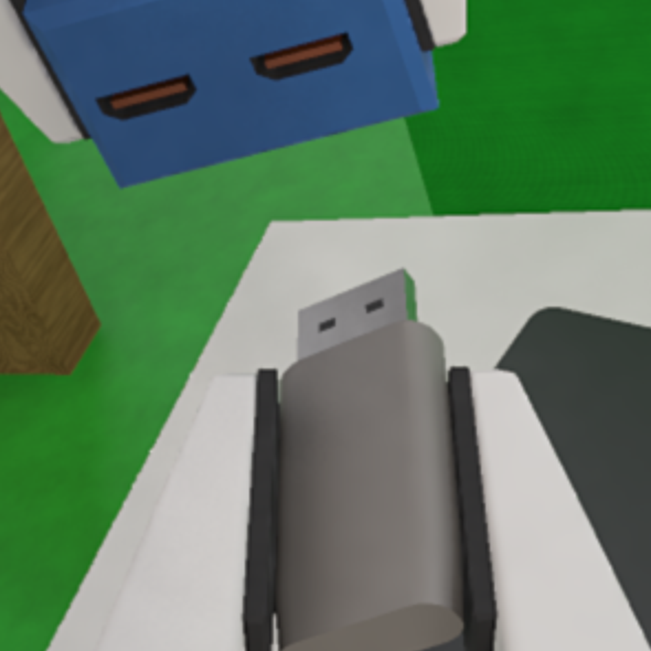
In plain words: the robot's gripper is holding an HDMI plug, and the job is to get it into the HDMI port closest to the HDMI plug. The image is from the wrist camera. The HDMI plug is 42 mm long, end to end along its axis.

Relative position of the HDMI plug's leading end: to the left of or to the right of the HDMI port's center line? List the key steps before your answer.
Tip at (359, 299), HDMI port at (303, 58)
Gap along the axis ≈ 45.7 mm
Pushed straight in, it lands at (349, 63)
Its miss has a component of 45.4 px to the right
Scale that way ≈ 7.04 px/mm
Offset = 45.4 / 7.04 = 6.4 mm
Answer: right
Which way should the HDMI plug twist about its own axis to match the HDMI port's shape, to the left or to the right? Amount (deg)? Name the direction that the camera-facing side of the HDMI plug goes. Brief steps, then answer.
Across its tip, its midline runs from (307, 320) to (413, 277)
Matched to the HDMI port, that would run from (302, 311) to (418, 286)
So it's rolled about 13° to the left
Answer: right, 13 degrees
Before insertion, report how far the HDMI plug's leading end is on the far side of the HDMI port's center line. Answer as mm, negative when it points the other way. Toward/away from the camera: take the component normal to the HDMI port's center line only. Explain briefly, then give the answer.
Tip at (359, 299), HDMI port at (303, 58)
Gap along the axis ≈ 45.7 mm
Pushed straight in, it lands at (349, 63)
Its miss has a component of 5.6 px further from the camera
Scale that way ≈ 5.66 px/mm
Offset = 5.6 / 5.66 = 1.0 mm
Answer: +1.0
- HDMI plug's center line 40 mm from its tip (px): (369, 621)
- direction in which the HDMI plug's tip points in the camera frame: [-0.02, -0.62, 0.78]
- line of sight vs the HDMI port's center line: 36 degrees
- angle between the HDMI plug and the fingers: 4 degrees
